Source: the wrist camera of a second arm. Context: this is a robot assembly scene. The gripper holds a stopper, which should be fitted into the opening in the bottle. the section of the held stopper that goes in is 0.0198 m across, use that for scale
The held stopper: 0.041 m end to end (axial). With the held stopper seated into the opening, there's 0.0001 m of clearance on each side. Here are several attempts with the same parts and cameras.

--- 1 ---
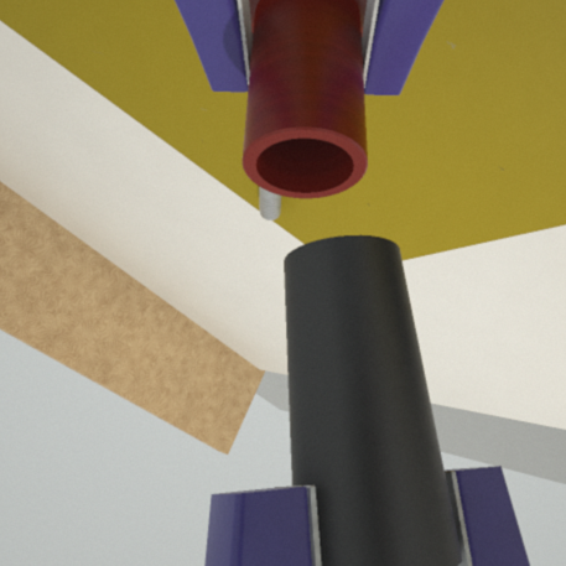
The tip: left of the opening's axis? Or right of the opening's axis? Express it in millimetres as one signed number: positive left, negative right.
-7

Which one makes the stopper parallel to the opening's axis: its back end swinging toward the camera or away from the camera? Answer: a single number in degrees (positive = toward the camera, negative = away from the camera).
4

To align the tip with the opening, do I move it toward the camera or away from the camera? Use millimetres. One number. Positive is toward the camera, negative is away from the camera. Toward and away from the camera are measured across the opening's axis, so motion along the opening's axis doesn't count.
-13

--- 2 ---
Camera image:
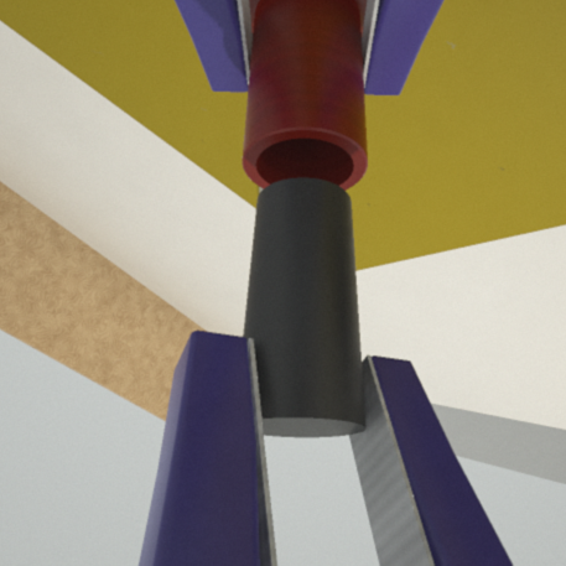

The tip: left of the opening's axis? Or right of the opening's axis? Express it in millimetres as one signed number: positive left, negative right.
0

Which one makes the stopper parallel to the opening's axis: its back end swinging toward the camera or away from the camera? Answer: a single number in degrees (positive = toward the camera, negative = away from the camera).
0

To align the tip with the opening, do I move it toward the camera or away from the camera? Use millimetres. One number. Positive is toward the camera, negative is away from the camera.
0

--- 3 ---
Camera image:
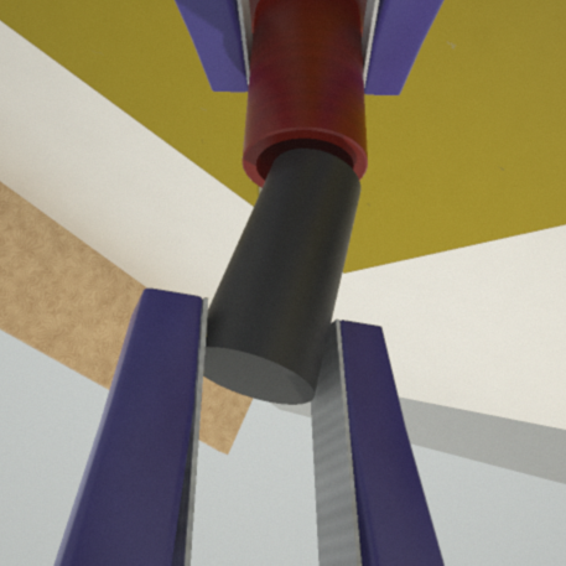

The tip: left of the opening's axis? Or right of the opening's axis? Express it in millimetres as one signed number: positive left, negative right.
-2

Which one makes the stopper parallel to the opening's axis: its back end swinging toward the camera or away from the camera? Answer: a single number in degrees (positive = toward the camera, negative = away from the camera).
-7

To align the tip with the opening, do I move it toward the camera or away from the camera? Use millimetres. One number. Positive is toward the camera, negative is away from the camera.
0

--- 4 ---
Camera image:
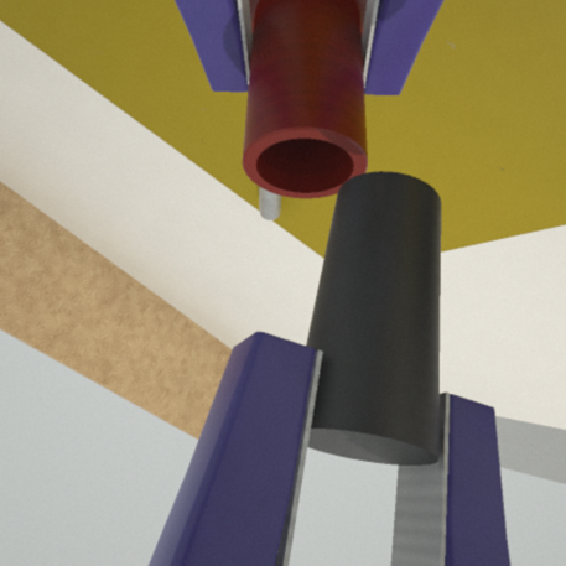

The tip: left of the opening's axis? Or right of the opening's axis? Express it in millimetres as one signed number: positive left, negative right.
-16

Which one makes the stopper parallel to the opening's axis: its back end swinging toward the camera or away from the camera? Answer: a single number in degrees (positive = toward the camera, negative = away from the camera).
-4

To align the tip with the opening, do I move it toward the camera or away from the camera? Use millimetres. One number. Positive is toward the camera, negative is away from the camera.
-7

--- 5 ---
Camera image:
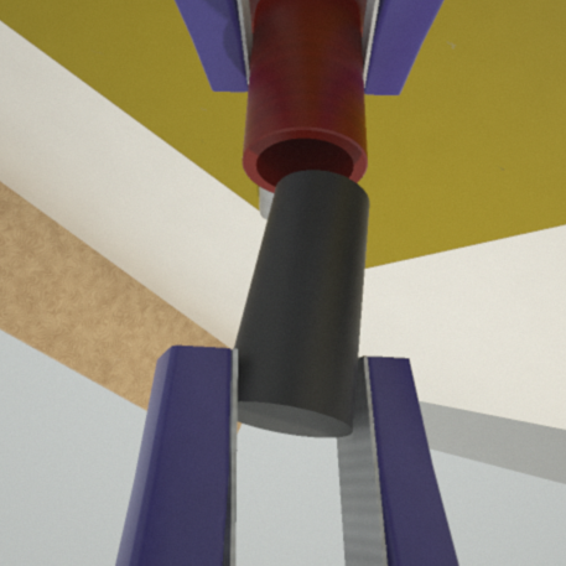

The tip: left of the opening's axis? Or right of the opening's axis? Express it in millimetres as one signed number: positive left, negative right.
-3

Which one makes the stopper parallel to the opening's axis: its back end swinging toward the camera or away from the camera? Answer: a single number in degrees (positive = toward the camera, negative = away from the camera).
-3

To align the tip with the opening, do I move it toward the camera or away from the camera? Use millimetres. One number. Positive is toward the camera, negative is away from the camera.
-1

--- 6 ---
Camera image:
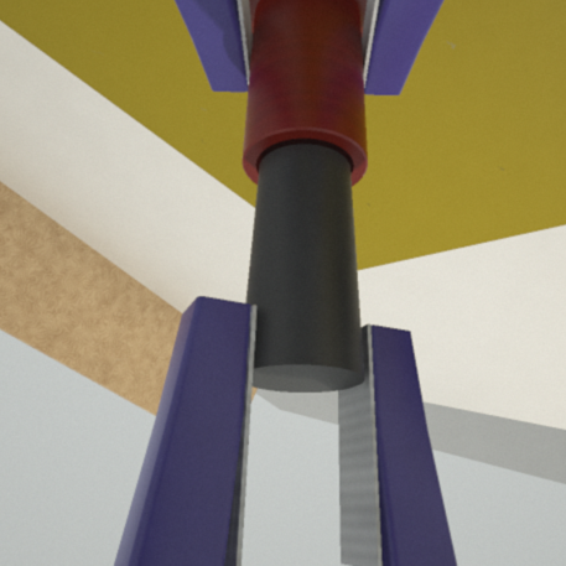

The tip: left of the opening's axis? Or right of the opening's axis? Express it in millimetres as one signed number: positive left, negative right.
0

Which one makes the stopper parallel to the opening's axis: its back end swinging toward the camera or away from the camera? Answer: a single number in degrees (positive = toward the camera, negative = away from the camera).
0

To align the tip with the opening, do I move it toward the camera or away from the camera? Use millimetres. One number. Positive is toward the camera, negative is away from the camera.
0

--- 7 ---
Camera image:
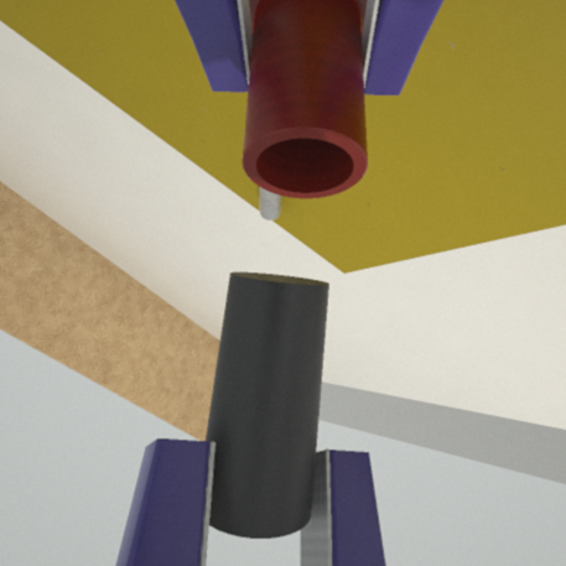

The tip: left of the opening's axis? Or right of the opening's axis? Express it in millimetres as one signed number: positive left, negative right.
4

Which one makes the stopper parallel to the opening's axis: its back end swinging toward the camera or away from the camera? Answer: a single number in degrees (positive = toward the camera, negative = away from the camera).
26

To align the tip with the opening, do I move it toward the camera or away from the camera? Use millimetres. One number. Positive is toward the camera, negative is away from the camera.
2

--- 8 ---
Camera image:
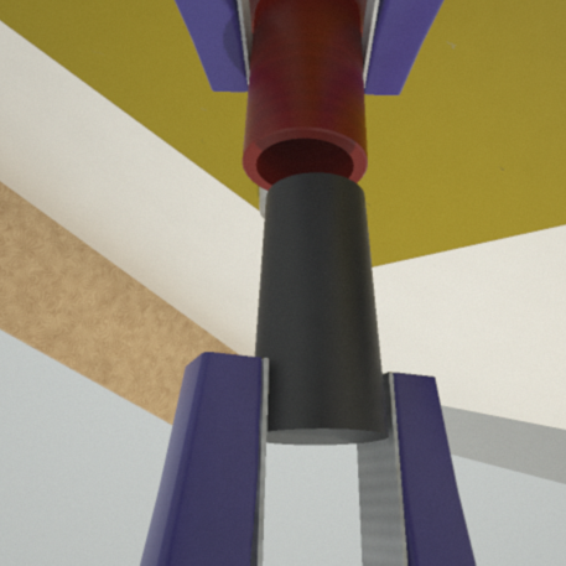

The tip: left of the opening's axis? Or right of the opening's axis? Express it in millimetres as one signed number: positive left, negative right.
-2

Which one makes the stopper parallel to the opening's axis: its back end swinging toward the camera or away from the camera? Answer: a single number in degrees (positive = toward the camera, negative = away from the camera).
1

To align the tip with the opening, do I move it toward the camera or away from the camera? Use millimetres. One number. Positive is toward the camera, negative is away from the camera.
-5
